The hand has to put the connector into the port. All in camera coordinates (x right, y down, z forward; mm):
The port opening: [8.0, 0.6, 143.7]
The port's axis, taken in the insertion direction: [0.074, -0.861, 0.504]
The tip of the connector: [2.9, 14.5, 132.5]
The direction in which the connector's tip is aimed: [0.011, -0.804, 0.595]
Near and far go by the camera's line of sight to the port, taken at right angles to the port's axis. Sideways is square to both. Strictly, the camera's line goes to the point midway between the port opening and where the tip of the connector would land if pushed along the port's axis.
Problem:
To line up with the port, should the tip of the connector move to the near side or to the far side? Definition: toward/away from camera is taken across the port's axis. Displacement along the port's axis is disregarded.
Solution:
far side
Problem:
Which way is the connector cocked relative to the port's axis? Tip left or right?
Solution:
left
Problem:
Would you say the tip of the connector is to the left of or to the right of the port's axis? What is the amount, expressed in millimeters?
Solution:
3.7 mm left
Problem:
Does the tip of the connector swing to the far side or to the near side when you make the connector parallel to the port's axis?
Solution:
near side
